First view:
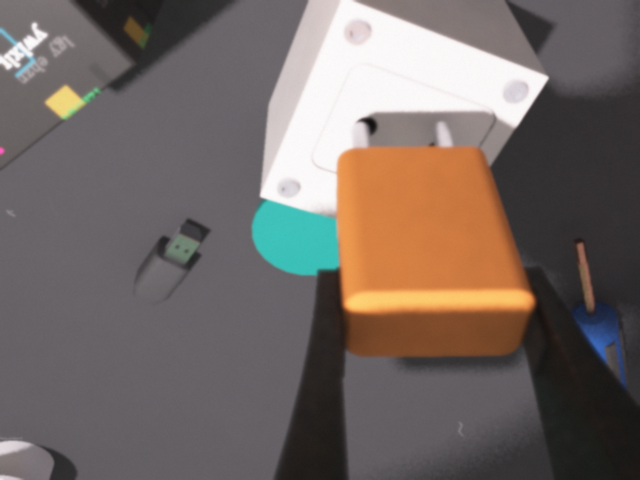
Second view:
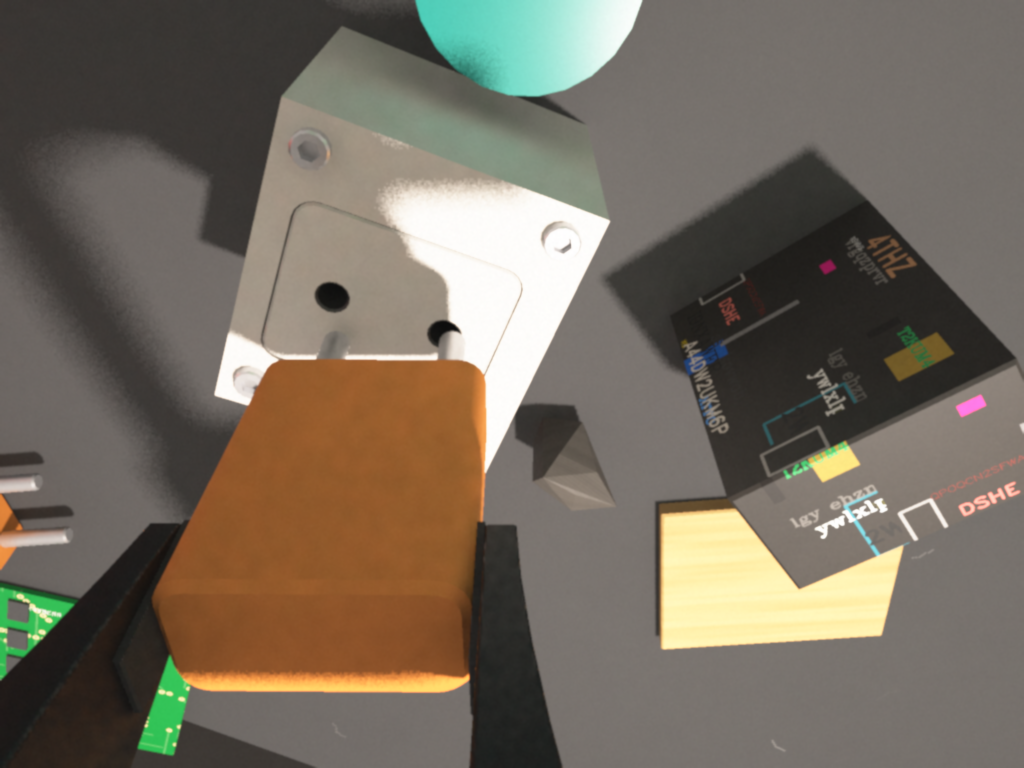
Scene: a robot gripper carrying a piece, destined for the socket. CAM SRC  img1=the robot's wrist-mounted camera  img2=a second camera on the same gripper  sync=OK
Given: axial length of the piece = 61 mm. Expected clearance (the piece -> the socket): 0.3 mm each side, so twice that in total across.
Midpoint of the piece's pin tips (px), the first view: (400, 128)
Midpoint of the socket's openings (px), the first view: (402, 139)
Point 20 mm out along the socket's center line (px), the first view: (411, 187)
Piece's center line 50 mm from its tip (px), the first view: (428, 281)
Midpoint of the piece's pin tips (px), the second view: (395, 341)
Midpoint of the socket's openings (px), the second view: (389, 316)
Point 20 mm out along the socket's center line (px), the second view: (370, 386)
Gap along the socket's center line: 1.6 mm
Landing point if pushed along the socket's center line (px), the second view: (396, 336)
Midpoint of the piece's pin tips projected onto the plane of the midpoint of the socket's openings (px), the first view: (399, 125)
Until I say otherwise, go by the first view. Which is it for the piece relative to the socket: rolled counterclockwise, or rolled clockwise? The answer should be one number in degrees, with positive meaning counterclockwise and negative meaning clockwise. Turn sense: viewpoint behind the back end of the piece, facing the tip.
+21
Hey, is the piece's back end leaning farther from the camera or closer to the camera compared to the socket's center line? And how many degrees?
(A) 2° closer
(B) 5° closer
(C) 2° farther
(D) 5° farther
C
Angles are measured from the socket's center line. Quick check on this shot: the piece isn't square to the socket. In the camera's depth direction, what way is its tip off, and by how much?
Toward the camera, 2°
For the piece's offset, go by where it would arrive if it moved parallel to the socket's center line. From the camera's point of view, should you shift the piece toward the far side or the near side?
The far side
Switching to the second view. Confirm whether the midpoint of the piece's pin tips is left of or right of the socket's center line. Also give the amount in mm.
Right, 1.9 mm
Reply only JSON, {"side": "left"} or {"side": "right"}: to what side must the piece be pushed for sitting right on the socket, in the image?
{"side": "left"}
